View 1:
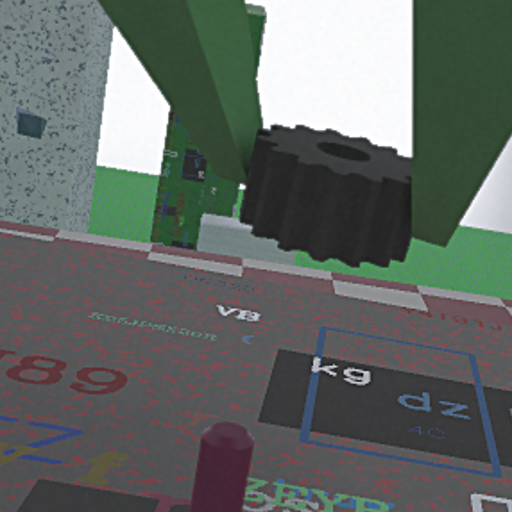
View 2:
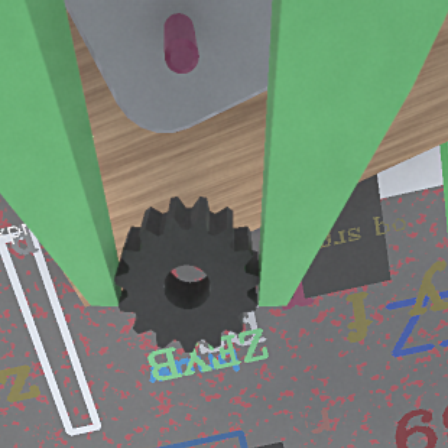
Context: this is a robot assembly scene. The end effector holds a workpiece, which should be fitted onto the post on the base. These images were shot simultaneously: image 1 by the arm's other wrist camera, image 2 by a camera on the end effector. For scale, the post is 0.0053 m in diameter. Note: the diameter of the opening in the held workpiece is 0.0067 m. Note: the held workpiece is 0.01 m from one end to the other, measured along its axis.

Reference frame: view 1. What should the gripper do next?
Swing the workpiece's tail end 3° to the left and 4° away from the viewer, pivoting on its leading end. Move the workpiece 6.3 mm to the left and 26.3 mm toward the viewer. Then slide it straight on.

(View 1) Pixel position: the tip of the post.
(229, 429)

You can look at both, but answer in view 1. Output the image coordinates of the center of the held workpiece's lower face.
(323, 233)

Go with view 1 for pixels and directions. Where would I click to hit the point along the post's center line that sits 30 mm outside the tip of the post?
(280, 136)

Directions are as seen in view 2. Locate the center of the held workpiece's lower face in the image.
(190, 261)

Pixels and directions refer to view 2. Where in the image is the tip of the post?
(181, 57)

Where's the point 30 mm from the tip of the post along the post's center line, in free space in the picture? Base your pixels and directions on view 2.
(187, 110)

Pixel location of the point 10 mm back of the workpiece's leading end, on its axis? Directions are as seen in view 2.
(187, 286)

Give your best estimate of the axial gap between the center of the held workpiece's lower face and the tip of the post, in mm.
15.2

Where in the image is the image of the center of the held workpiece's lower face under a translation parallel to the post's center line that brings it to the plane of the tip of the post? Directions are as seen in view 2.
(187, 224)

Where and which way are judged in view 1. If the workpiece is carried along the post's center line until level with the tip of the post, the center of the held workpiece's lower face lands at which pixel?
(301, 351)

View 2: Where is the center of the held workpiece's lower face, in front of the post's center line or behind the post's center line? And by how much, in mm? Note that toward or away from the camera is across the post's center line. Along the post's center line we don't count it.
27.0 mm behind

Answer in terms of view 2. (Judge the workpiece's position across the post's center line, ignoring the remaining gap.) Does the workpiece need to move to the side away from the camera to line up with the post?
No

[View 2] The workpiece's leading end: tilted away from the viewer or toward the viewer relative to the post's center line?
Away

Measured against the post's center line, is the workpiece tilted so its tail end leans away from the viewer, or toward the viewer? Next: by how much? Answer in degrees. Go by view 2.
4° toward
